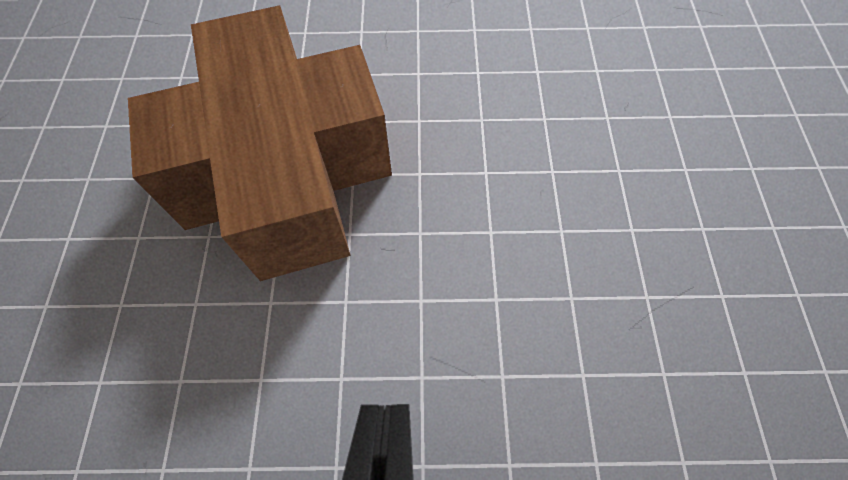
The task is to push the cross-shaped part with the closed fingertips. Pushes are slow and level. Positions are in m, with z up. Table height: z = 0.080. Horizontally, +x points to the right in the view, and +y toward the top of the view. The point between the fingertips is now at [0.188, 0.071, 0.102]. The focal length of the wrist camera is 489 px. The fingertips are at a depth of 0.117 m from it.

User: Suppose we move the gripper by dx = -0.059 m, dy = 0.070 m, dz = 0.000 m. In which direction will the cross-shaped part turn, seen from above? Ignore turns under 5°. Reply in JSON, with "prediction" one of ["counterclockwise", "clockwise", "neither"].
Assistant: {"prediction": "clockwise"}
